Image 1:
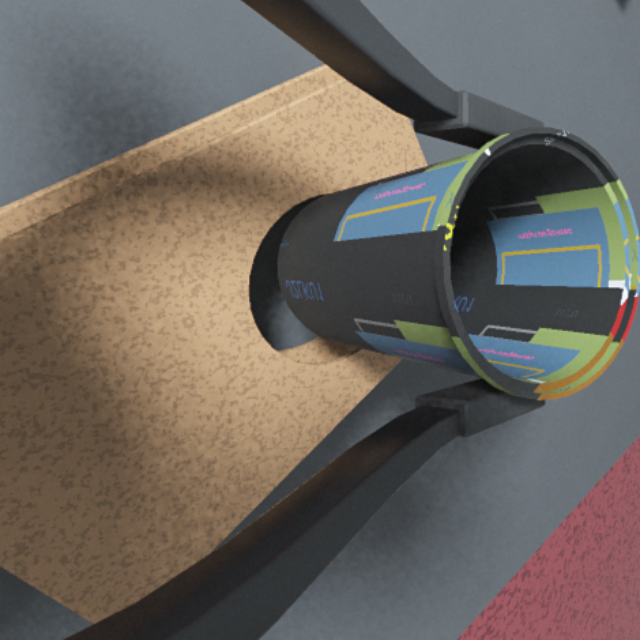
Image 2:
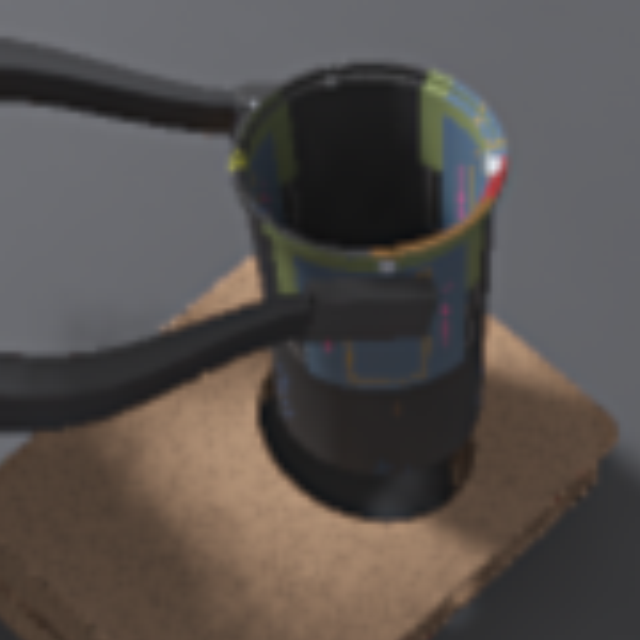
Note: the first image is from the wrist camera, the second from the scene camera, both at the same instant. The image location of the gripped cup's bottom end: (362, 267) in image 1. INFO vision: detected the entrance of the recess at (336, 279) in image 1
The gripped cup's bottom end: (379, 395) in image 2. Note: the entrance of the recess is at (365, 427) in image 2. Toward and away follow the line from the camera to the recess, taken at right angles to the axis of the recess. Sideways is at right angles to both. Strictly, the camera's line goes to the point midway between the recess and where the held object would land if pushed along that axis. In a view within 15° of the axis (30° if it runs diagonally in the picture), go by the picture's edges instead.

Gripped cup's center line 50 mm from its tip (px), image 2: (369, 209)
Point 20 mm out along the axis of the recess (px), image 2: (391, 367)
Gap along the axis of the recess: 5 mm
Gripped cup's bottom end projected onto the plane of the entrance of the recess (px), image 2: (373, 410)
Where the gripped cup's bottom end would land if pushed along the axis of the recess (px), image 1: (347, 264)

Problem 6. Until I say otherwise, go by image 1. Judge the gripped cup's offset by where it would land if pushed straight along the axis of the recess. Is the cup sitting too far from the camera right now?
Yes

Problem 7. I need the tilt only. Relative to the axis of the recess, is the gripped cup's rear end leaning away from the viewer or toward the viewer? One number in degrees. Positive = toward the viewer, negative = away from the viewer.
+15

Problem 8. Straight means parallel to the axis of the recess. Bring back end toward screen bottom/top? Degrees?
Toward screen bottom, 6°

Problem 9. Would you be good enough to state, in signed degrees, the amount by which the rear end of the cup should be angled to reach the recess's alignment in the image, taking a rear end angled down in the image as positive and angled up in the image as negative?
+6°
